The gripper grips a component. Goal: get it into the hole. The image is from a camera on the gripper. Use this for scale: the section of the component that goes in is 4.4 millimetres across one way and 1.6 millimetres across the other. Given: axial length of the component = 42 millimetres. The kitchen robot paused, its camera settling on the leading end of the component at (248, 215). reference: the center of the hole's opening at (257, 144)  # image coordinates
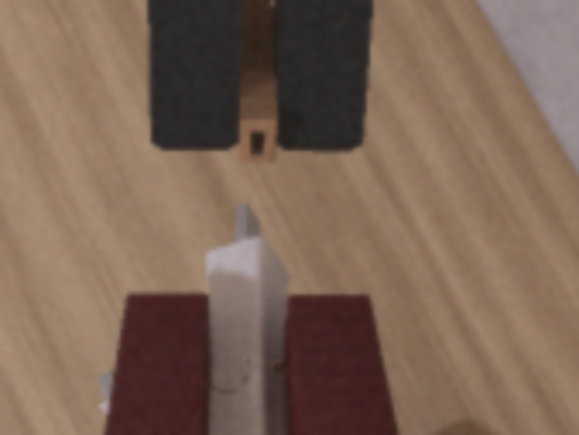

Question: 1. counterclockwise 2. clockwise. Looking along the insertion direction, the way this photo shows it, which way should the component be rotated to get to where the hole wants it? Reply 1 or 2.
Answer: 2

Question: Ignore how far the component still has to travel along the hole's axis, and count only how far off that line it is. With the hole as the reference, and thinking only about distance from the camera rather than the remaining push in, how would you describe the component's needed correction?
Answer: Further from the camera

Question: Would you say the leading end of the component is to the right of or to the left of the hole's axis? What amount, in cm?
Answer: 0.15 cm left

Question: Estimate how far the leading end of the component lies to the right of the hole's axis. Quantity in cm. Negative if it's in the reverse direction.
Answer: -0.15

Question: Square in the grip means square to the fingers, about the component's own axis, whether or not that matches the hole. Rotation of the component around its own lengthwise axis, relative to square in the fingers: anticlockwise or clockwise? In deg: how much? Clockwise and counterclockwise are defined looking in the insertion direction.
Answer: Hard to tell from this view: probably between 16° anticlockwise and 50° anticlockwise. I'd look again from closer, or from another side.

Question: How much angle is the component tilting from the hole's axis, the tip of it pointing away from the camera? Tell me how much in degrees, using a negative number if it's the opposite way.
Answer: -1
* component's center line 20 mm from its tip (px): (247, 338)
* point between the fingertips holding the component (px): (246, 332)
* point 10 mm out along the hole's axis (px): (259, 194)
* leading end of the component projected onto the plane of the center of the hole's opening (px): (246, 126)
